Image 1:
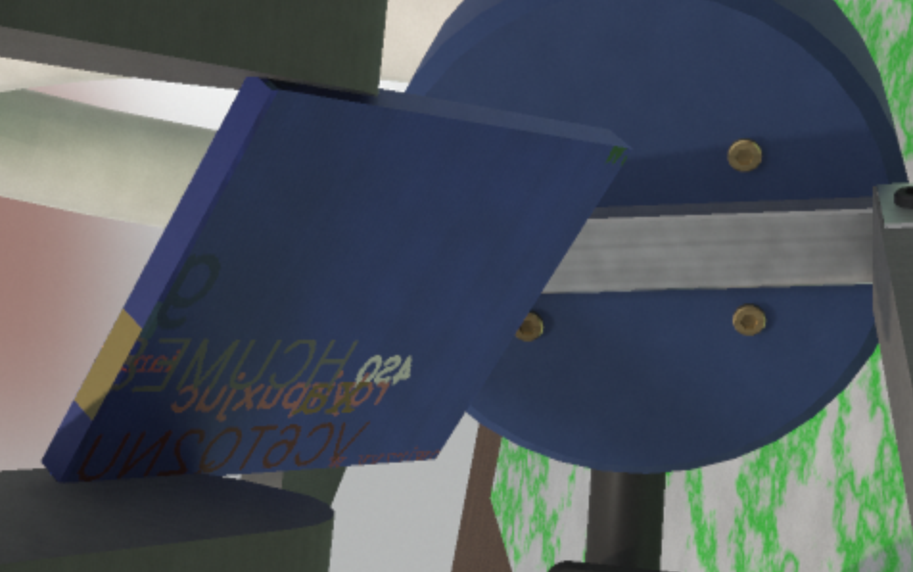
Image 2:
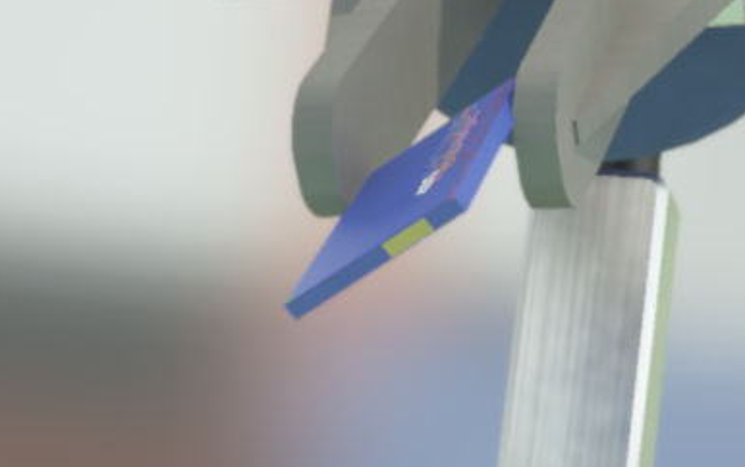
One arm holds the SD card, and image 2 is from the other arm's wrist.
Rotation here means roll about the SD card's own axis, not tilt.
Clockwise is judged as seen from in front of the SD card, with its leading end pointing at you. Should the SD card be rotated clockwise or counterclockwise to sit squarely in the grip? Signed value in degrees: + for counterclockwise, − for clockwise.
-30

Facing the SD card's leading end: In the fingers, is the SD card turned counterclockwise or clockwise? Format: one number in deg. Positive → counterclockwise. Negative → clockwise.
30

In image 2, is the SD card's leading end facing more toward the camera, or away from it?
toward
